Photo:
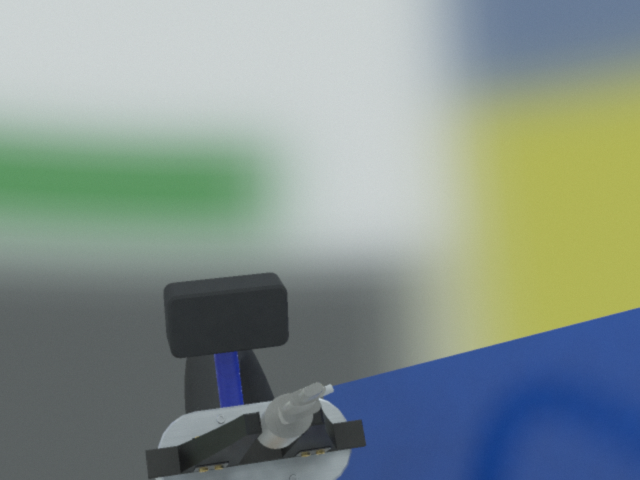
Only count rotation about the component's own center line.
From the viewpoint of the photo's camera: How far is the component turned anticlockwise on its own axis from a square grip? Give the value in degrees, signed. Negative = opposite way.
+15
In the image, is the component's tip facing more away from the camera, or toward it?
Toward
